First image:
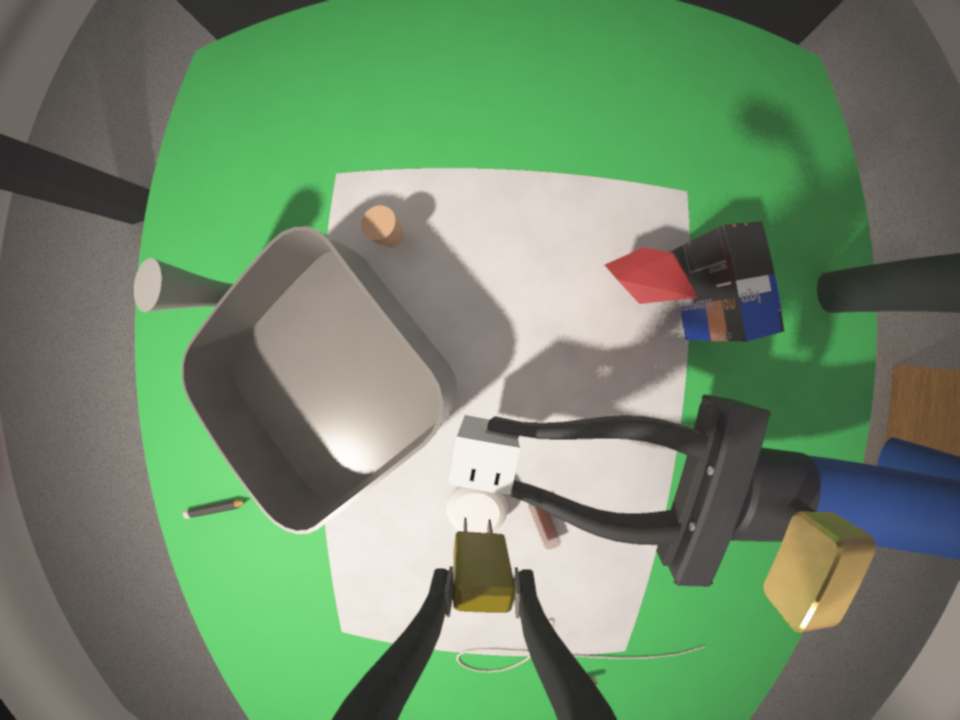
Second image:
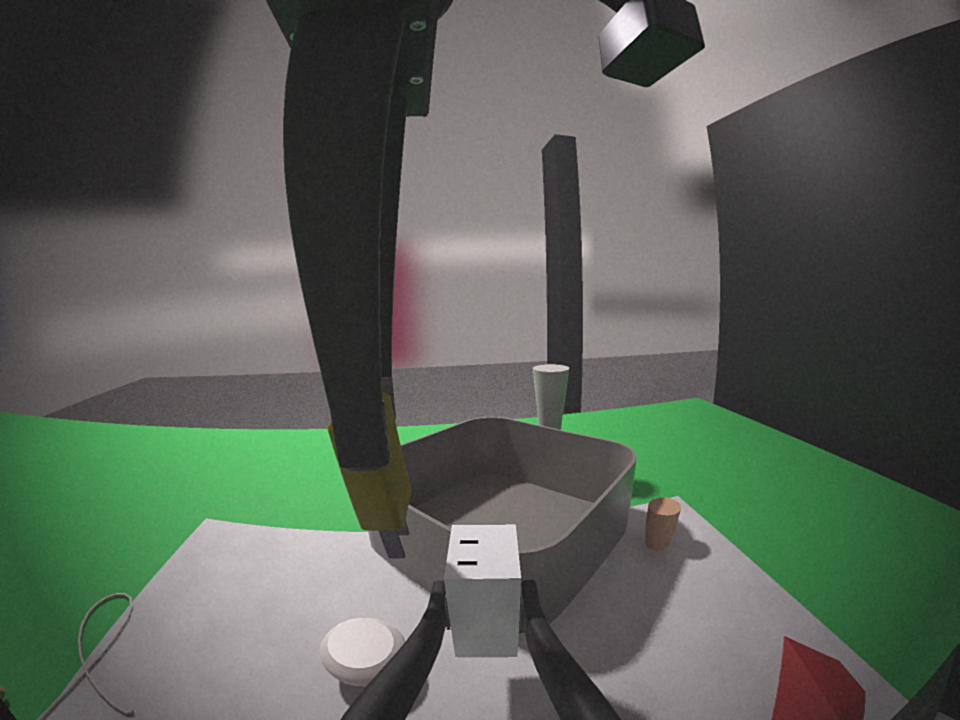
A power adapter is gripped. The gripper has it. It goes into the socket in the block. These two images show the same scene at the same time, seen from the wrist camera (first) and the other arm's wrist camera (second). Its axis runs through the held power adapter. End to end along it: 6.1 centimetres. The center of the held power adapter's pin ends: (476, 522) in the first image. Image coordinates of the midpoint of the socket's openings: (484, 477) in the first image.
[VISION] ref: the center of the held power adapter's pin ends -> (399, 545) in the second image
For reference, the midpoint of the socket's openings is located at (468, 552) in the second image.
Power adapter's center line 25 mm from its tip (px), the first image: (479, 551)
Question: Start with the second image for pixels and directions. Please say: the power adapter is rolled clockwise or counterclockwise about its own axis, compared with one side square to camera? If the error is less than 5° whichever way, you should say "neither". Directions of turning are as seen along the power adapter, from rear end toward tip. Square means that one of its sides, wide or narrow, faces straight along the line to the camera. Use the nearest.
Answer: Clockwise
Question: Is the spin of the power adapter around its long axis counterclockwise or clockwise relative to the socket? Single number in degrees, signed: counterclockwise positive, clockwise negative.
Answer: 3
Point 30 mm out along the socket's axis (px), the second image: (464, 487)
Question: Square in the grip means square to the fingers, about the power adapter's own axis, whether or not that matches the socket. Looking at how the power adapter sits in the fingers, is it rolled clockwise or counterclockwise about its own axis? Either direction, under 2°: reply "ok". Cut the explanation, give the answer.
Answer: Clockwise
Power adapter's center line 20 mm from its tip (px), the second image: (386, 507)
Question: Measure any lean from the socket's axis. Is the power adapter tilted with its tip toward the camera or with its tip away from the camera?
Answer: It's tilted 5° with its tip away from the camera.
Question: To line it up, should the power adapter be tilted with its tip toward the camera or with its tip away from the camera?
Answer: Tilt it 5° with its tip toward the camera.
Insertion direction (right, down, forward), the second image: [0.02, 0.99, 0.17]
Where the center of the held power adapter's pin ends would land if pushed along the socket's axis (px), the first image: (477, 520)
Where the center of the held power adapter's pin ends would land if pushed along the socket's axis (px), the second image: (400, 550)
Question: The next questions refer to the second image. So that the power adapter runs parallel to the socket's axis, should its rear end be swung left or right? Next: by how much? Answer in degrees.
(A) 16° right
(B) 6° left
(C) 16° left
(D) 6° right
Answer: D
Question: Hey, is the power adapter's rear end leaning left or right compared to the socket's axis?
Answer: Left
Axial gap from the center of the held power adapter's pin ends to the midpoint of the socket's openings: 2.4 mm
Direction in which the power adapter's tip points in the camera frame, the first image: [-0.08, -0.13, 0.99]
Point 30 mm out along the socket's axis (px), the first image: (483, 502)
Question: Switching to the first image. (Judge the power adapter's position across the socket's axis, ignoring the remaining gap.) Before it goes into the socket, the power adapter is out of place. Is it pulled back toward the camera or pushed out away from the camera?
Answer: Pushed out
